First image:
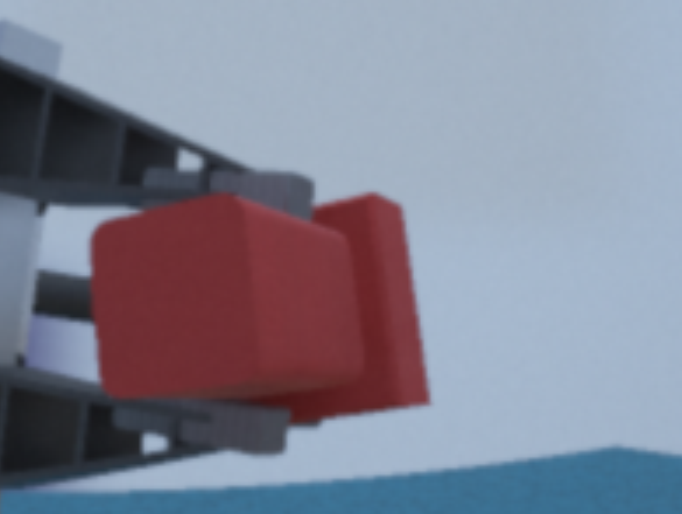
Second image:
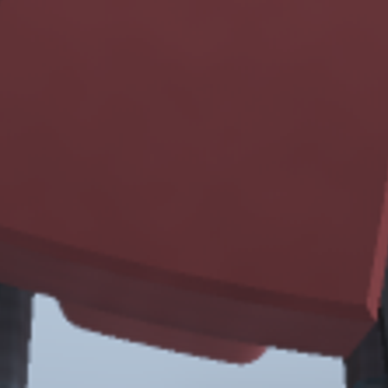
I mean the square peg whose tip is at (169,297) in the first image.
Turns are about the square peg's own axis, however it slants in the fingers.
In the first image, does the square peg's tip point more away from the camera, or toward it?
toward
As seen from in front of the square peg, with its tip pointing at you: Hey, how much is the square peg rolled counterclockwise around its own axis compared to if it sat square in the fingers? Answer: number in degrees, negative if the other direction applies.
+14.5
